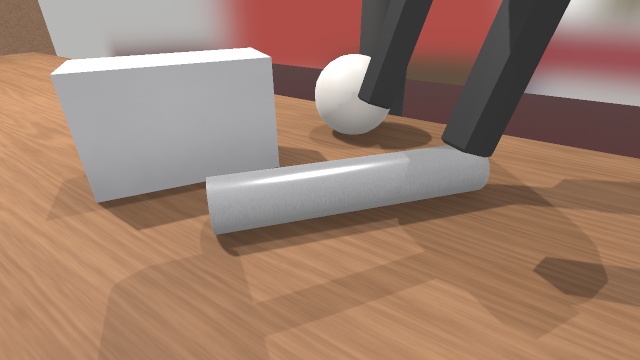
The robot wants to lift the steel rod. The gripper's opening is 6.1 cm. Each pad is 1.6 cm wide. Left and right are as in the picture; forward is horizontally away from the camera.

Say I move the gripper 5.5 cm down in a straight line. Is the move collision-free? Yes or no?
No
